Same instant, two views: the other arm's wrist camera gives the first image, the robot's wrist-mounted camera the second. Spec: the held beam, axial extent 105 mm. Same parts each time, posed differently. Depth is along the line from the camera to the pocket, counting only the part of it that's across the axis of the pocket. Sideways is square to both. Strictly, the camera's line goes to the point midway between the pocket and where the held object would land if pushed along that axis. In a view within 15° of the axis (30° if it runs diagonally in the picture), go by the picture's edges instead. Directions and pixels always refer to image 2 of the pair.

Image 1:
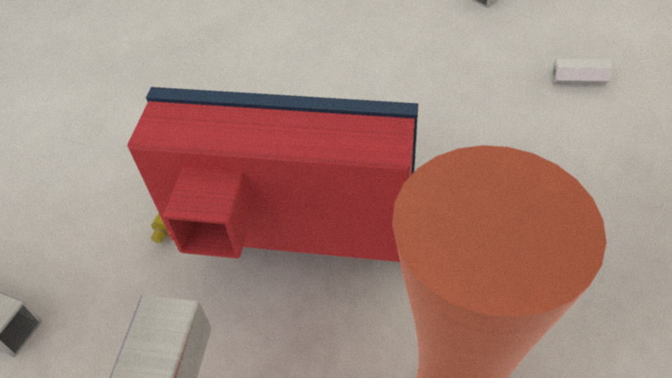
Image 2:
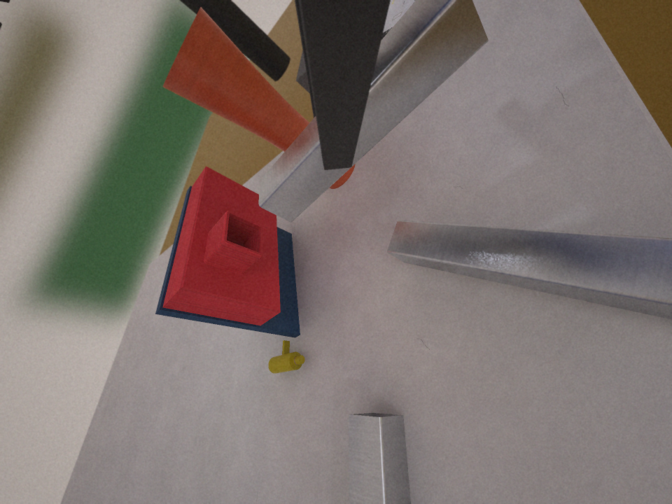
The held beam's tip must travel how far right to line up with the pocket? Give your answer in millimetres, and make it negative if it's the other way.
0.0
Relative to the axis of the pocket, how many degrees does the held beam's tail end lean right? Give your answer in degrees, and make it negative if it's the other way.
0
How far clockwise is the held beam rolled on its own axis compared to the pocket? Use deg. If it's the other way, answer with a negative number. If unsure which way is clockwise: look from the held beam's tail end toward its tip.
0

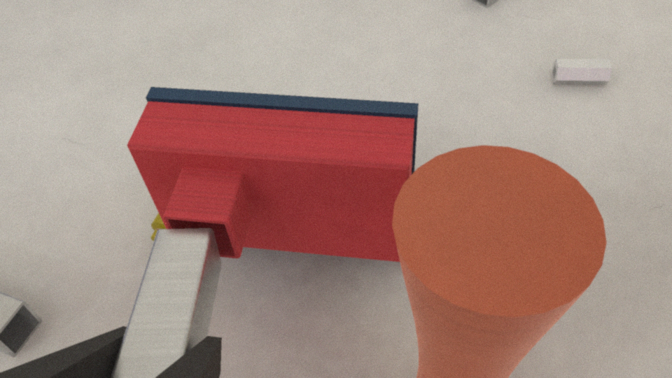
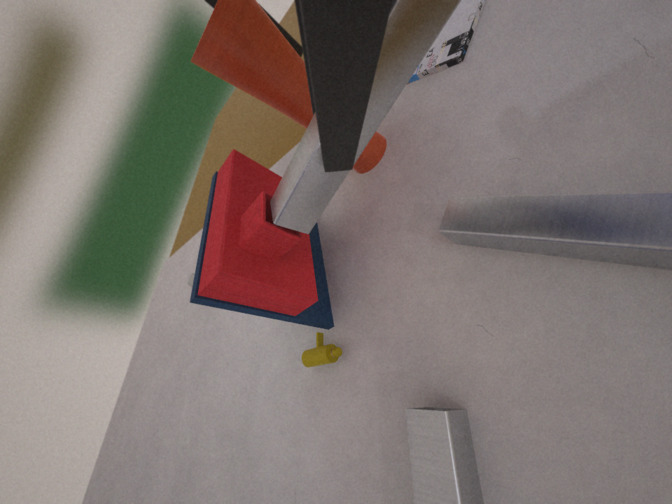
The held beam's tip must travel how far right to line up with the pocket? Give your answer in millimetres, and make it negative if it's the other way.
-3.6
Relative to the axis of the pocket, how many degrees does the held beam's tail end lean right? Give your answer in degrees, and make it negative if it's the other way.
-13
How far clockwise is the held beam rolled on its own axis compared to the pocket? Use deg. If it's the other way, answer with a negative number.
0

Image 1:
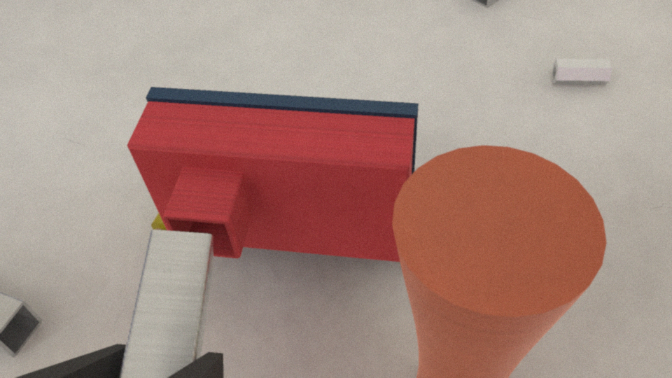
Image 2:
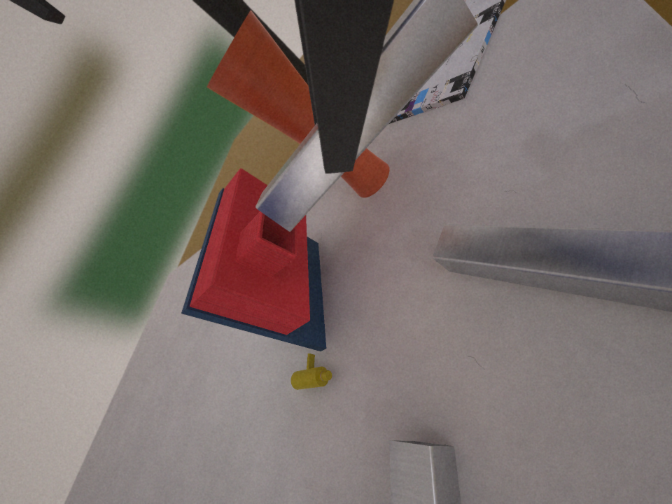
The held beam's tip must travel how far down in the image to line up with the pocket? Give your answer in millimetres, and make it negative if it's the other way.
9.0
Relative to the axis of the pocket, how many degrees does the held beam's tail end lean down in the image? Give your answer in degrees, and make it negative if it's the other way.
-4
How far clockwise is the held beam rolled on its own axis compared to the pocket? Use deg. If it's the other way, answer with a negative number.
12

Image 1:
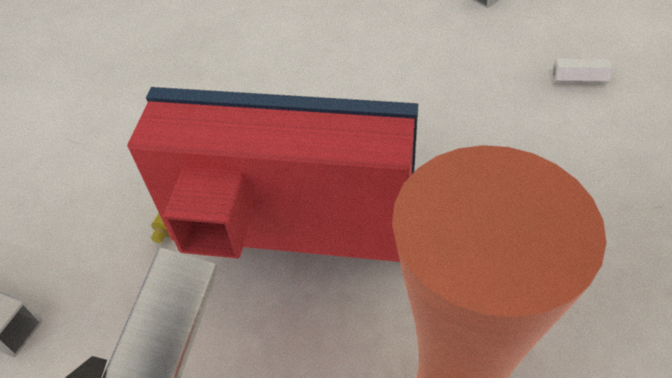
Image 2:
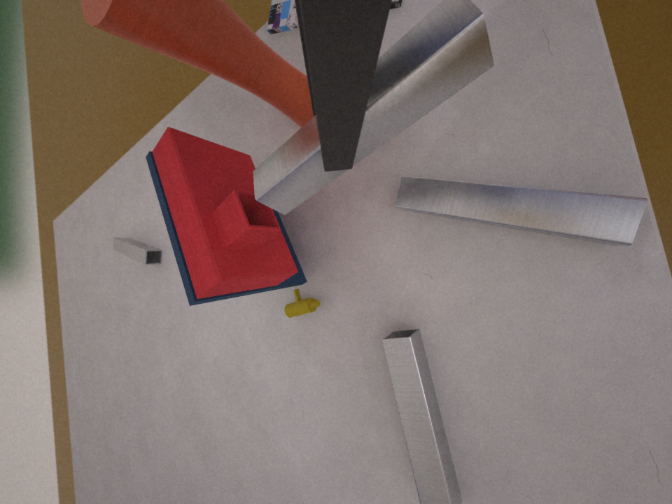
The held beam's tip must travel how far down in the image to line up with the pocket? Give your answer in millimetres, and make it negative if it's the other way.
2.5
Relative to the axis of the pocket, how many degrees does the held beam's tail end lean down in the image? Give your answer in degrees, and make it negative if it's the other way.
3
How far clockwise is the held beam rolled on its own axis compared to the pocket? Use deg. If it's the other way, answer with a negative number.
18

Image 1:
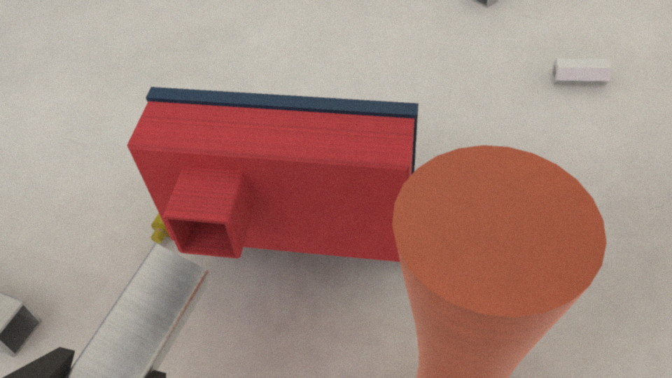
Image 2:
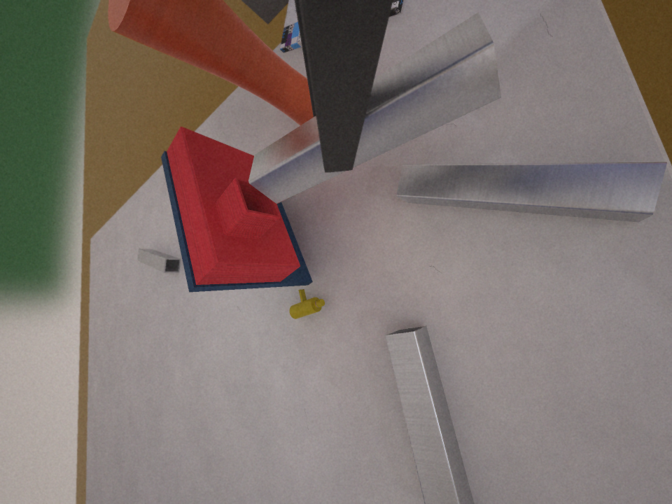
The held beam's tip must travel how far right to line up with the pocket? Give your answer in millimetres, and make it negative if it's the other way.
3.4
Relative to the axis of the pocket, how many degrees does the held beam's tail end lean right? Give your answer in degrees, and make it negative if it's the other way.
15
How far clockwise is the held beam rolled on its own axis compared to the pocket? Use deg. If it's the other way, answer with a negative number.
19
